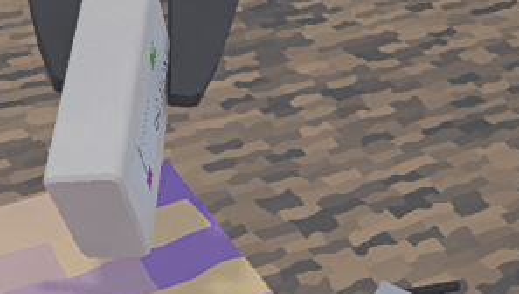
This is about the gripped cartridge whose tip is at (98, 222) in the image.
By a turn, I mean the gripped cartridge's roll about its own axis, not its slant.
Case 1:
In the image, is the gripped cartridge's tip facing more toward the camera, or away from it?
Toward
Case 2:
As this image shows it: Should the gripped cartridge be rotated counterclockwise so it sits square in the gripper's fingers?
No
